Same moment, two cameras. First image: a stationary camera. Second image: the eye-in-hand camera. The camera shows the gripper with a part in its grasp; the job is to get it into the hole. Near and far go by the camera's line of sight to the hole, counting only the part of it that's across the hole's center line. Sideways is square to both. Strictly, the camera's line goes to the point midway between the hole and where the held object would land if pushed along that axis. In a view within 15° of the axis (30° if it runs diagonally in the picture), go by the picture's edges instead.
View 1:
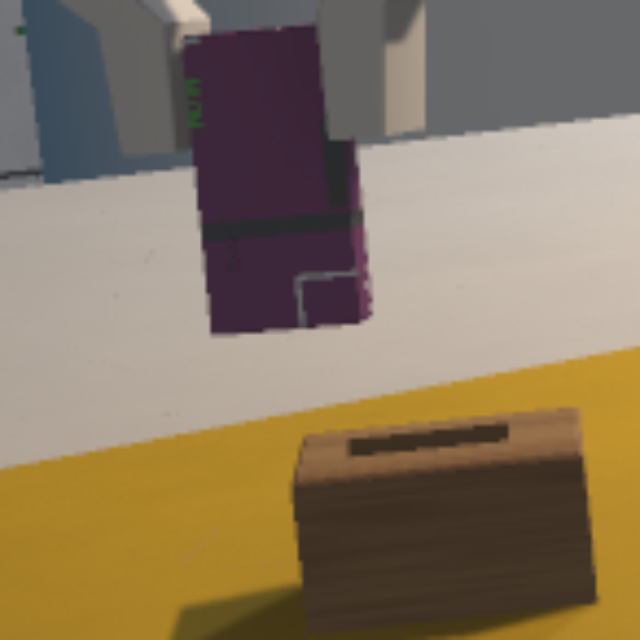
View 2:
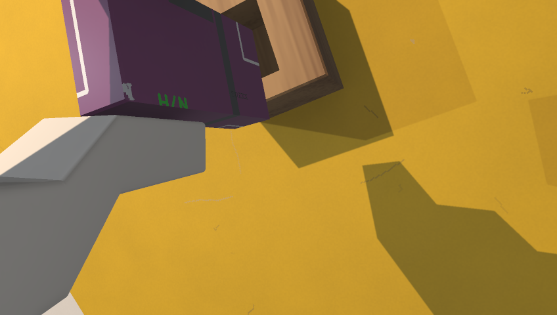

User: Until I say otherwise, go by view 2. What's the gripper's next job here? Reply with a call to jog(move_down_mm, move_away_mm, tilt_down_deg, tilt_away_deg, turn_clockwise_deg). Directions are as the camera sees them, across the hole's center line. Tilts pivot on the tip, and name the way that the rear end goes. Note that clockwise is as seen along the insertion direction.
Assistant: jog(-10.7, 15.7, -4, -4, -7)
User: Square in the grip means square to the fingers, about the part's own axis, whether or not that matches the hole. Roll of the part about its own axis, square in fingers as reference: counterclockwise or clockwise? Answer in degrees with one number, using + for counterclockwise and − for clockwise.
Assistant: 12
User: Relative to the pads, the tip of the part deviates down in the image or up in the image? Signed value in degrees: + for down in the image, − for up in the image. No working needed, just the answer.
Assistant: 0
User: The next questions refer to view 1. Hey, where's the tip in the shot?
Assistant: (293,326)
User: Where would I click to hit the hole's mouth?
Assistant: (427,440)
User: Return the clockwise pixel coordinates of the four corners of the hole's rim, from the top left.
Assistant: (347,439), (508,422), (508,440), (343,458)
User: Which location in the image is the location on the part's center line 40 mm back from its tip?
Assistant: (267,75)
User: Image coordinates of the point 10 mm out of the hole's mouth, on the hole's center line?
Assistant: (420,379)
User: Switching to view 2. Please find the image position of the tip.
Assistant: (244,80)
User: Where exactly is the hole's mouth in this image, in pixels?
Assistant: (249,41)
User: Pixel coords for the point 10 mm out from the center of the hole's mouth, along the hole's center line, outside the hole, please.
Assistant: (235,31)
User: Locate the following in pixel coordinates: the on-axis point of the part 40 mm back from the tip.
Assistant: (125,47)
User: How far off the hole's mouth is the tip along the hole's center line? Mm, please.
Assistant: 21.1 mm
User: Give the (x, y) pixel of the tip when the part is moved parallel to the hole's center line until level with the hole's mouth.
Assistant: (272,92)
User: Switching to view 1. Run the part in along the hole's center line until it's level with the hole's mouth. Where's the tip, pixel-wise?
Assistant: (308,455)
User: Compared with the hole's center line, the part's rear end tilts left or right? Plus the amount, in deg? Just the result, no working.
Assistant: Right, 1°
